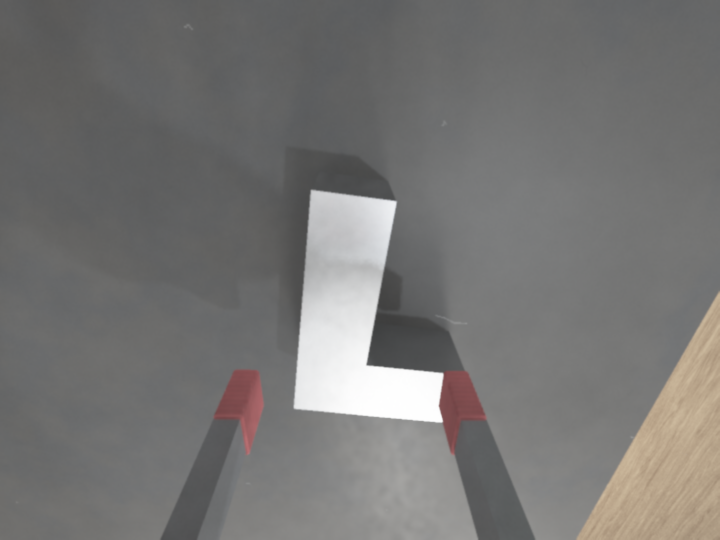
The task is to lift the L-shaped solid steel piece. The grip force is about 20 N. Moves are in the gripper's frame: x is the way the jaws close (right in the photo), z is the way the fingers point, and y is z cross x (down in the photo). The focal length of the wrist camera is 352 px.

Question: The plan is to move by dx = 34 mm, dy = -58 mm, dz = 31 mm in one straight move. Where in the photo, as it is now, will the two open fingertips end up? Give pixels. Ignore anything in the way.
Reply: (360, 203) and (532, 206)

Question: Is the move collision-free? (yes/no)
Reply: no

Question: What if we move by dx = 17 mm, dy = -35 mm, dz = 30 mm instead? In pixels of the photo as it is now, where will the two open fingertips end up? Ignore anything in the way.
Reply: (315, 262) and (477, 265)

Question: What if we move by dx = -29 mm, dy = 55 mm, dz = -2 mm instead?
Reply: (205, 491) and (357, 491)
